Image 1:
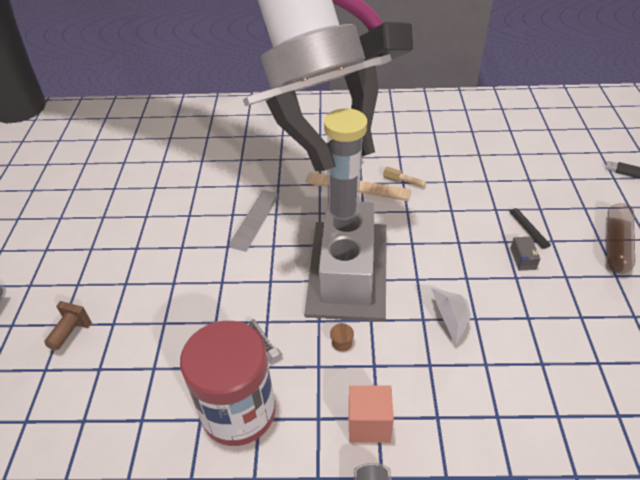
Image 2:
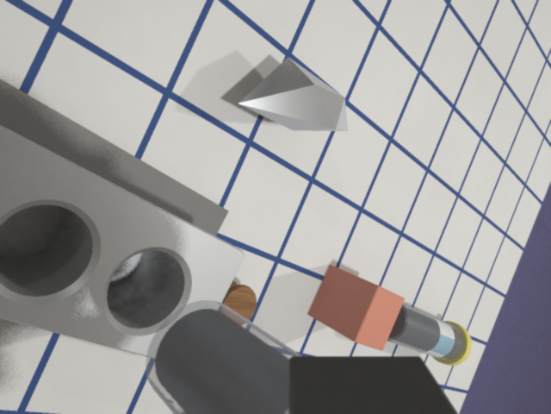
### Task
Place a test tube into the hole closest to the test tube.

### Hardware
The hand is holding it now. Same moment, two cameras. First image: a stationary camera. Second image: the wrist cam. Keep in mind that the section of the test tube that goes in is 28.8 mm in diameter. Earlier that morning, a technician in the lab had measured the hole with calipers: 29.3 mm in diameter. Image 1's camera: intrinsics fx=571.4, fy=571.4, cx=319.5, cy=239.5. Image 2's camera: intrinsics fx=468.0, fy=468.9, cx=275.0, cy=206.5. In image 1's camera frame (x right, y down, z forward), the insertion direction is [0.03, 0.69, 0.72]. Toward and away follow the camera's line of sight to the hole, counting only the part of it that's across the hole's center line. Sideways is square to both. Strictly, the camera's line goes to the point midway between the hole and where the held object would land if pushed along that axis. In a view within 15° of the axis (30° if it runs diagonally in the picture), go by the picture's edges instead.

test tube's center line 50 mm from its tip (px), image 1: [344, 167]
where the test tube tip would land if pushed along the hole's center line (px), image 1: [342, 243]
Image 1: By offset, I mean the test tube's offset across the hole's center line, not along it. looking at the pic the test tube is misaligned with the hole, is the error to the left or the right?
to the left
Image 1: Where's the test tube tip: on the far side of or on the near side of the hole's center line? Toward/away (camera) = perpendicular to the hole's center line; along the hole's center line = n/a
far side
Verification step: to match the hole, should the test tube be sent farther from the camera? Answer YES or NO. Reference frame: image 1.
NO
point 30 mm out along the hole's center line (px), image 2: [189, 325]
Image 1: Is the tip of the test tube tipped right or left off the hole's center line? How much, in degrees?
left, 1 degree
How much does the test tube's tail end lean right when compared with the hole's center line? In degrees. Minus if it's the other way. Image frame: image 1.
1
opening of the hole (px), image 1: [344, 248]
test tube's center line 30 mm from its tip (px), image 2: [257, 404]
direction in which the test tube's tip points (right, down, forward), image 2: [-0.61, -0.18, 0.77]
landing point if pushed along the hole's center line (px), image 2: [132, 291]
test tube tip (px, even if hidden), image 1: [342, 210]
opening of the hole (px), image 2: [150, 291]
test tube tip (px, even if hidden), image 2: [194, 349]
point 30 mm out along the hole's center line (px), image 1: [344, 226]
